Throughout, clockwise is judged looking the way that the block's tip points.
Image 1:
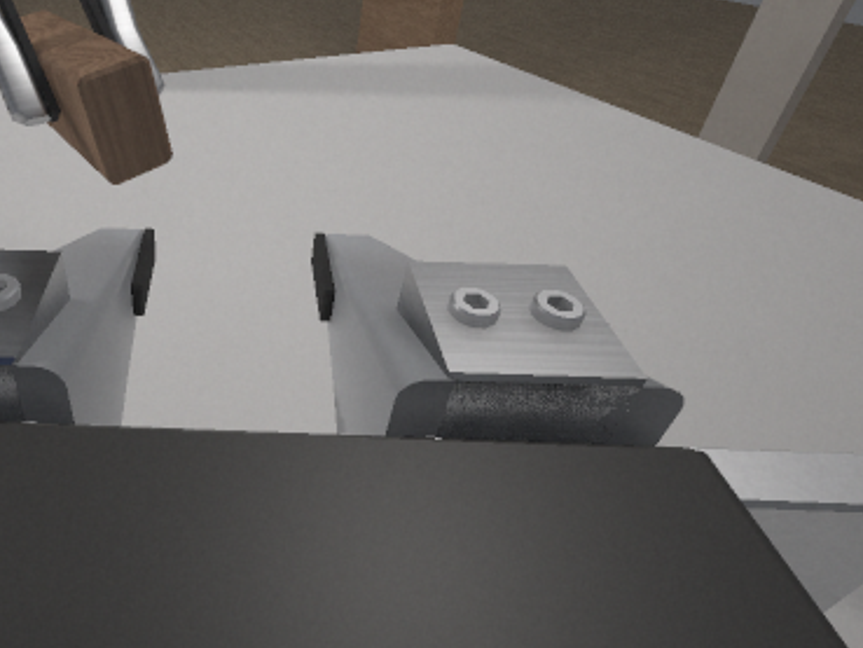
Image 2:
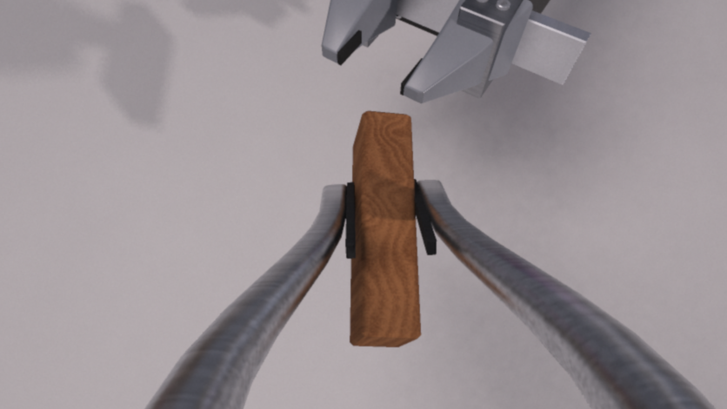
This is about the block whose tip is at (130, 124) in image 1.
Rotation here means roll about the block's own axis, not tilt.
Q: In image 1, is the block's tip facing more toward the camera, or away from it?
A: toward
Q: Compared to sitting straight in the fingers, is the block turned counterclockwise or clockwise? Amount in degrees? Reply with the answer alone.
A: clockwise, 10°
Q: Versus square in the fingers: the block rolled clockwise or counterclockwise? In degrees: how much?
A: clockwise, 10°
